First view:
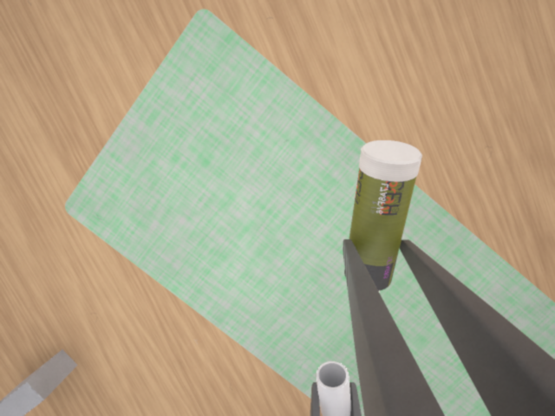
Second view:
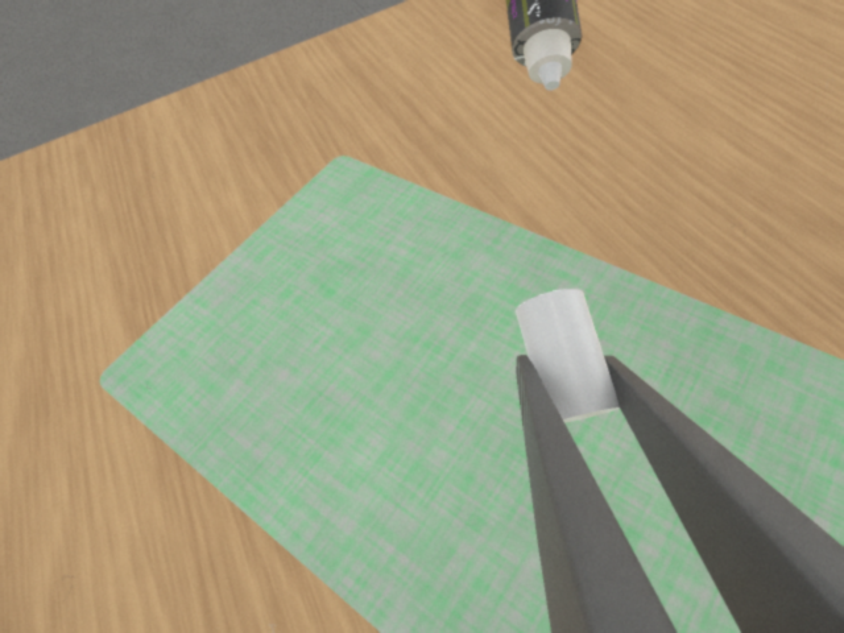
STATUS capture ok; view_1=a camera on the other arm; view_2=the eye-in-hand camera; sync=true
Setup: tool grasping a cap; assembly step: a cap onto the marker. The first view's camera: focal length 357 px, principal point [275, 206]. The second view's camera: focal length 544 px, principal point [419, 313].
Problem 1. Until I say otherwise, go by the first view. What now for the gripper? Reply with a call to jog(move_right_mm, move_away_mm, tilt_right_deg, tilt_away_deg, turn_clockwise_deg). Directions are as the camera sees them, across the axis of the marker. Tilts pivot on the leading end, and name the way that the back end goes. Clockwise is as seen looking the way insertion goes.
jog(8.1, -0.9, -9, 0, 0)
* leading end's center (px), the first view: [332, 374]
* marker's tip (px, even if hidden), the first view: [363, 297]
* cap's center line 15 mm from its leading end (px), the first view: [334, 392]
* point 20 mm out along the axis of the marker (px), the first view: [357, 329]
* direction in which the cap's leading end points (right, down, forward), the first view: [-0.14, -0.87, -0.47]
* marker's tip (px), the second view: [552, 85]
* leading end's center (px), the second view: [548, 301]
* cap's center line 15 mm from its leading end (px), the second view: [565, 358]
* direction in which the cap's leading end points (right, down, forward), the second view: [-0.21, -0.93, 0.30]
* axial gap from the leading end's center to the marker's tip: 59.8 mm
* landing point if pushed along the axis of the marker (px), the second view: [523, 95]
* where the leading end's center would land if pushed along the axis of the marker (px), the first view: [344, 292]

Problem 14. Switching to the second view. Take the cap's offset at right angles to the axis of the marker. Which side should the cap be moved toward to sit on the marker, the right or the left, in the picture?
right

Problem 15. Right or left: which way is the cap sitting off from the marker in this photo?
left
